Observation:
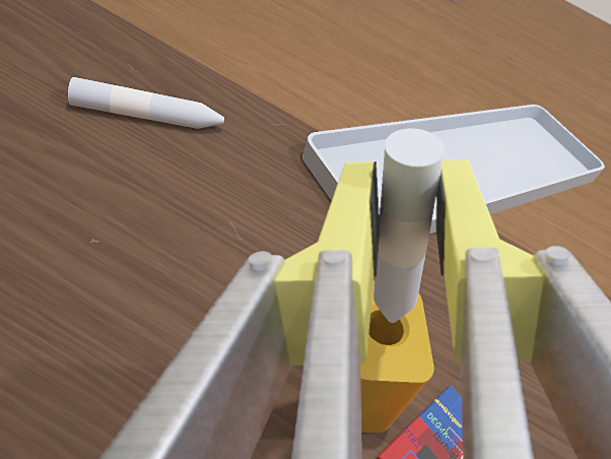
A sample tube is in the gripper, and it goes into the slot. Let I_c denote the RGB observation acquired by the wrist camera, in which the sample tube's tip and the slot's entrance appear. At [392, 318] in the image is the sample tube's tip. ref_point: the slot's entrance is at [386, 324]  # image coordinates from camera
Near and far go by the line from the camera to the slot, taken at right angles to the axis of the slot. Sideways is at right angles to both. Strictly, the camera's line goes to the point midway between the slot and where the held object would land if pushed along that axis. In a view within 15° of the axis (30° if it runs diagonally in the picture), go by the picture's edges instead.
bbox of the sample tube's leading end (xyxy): [387, 313, 397, 322]
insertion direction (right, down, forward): [-0.34, 0.67, 0.65]
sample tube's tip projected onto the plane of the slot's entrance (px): [382, 334]
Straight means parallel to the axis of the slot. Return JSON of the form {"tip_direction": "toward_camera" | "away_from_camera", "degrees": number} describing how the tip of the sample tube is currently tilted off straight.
{"tip_direction": "away_from_camera", "degrees": 8}
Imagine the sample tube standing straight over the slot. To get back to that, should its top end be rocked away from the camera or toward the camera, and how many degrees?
Away from the camera, 8 degrees.
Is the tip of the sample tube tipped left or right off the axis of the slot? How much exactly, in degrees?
right, 13 degrees
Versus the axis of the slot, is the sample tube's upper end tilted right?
no
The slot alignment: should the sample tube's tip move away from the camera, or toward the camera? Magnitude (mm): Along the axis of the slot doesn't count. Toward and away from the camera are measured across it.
away, 5.3 mm
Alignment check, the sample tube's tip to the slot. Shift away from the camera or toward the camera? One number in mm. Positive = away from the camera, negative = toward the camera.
+5.3
